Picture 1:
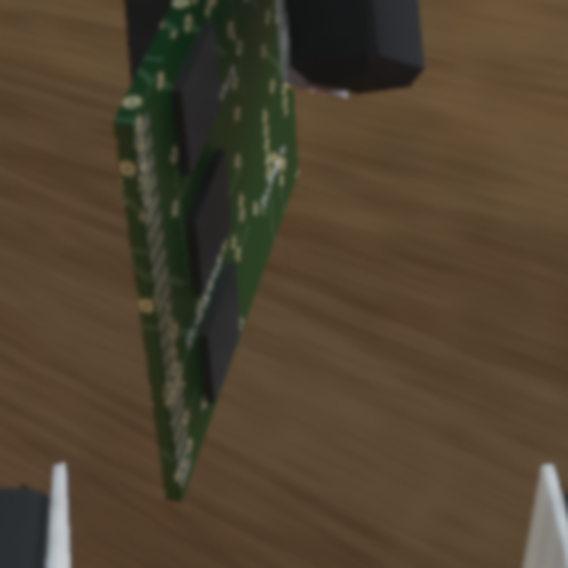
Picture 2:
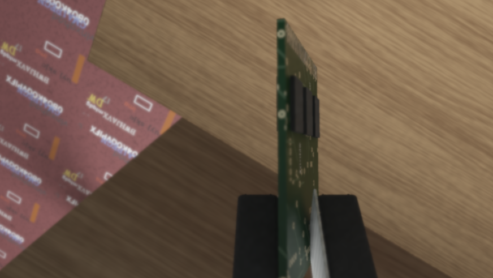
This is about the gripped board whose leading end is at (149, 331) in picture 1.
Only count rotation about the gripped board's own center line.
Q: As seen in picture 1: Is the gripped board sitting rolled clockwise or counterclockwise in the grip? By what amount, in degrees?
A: clockwise, 15°

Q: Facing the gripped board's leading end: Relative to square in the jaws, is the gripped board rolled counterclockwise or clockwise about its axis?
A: clockwise

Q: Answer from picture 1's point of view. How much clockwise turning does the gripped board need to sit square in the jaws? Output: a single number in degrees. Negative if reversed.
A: -15

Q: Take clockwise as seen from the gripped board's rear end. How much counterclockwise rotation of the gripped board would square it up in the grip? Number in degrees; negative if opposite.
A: -15
